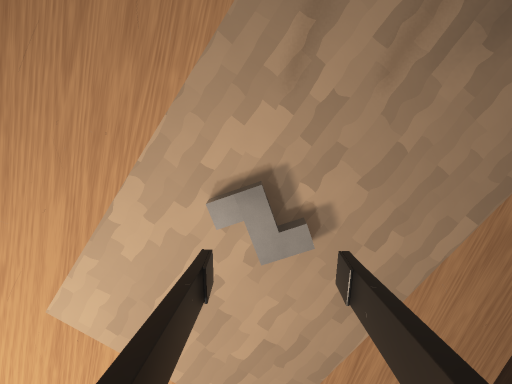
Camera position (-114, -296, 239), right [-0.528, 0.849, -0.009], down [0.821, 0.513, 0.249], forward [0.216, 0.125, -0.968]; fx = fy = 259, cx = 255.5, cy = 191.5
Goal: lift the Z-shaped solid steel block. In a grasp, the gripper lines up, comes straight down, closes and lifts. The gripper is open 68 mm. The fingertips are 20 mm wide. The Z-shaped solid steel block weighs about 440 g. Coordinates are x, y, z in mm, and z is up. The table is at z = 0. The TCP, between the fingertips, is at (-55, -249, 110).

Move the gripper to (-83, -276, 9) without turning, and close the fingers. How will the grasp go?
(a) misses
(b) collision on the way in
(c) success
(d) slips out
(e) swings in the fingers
a

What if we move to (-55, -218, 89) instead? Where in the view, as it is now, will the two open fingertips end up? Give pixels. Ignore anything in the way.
(259, 270) and (364, 271)

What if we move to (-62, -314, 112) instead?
(108, 194) and (242, 196)
